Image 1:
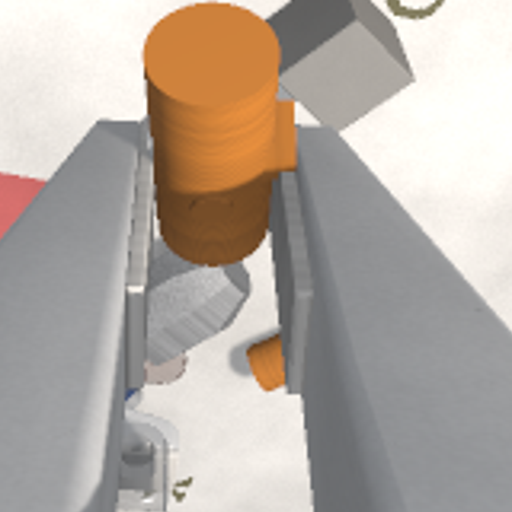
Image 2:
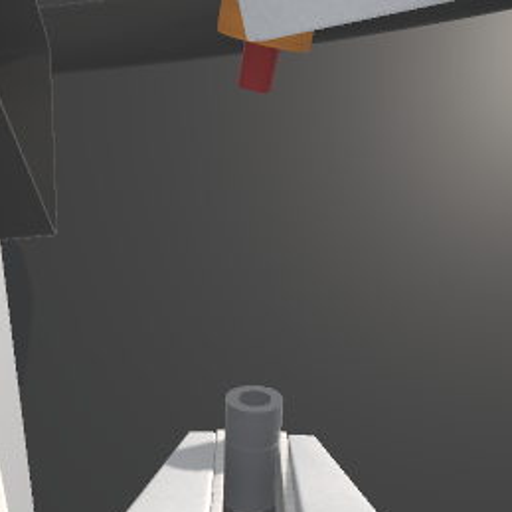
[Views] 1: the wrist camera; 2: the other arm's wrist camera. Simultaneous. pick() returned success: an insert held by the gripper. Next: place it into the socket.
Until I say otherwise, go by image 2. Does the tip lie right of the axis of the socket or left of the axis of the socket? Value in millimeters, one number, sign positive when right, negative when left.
-2.6
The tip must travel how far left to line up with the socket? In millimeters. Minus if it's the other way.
-2.6
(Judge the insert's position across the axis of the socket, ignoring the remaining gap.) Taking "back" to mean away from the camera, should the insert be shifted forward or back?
forward
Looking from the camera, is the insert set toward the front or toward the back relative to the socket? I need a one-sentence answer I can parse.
It is set toward the back.
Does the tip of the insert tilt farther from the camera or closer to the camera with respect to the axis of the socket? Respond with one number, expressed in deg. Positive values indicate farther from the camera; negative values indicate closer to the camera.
2
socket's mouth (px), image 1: [135, 449]
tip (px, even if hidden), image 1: [213, 244]
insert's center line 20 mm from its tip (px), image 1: [212, 160]
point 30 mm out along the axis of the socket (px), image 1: [133, 344]
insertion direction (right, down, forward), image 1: [0.00, 0.69, 0.72]
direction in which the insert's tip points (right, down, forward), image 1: [0.06, 0.55, 0.83]
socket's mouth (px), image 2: [254, 398]
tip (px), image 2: [253, 88]
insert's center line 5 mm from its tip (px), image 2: [260, 53]
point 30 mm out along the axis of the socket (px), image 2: [263, 236]
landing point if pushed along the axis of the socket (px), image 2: [242, 372]
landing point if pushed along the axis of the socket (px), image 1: [202, 439]
